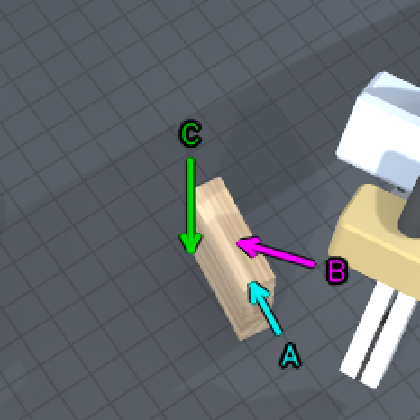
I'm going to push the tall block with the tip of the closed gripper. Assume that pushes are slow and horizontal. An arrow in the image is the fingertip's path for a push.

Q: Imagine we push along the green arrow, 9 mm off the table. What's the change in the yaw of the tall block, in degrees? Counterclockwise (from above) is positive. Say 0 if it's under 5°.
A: 18
